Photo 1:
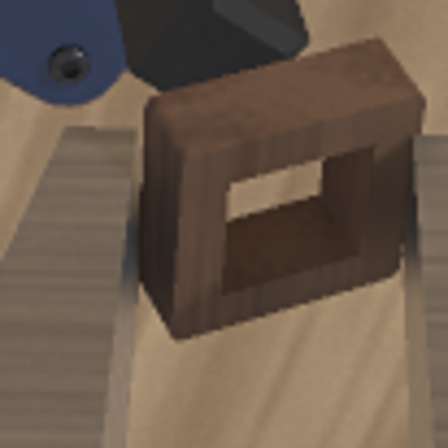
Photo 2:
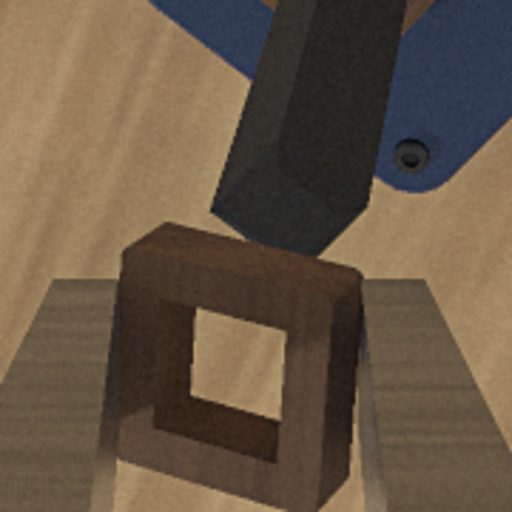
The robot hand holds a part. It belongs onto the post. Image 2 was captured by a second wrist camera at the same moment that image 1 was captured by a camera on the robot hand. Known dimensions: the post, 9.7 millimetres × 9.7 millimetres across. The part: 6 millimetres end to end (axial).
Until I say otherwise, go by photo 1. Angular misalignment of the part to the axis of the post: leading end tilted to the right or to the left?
left

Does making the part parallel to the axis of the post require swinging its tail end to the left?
yes

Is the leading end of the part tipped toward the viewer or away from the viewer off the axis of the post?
toward

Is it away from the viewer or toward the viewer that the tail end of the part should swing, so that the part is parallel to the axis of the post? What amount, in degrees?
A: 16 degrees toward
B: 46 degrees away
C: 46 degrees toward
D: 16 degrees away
A

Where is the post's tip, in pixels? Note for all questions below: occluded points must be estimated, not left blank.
(222, 67)

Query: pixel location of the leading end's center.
(256, 158)

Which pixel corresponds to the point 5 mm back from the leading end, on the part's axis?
(288, 207)

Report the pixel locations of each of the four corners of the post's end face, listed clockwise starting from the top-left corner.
(214, 11), (286, 55), (230, 121), (158, 78)

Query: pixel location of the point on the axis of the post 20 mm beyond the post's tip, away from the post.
(263, 218)

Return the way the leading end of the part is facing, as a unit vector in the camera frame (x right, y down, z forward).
[-0.43, -0.67, 0.60]

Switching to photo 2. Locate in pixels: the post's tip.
(285, 218)

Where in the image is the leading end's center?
(254, 349)

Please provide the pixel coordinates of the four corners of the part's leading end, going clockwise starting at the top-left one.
(161, 218), (366, 268), (350, 483), (150, 424)

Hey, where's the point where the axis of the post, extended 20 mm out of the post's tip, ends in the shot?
(247, 363)

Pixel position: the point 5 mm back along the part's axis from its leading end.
(225, 373)

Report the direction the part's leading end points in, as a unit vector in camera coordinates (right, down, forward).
[0.44, -0.14, 0.89]

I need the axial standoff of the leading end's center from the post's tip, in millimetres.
15.6 mm

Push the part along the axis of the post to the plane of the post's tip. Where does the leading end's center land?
(283, 237)

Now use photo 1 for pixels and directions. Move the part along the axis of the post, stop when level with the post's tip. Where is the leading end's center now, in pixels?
(225, 44)

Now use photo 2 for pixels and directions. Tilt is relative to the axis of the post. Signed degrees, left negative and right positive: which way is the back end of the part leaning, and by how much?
-19°
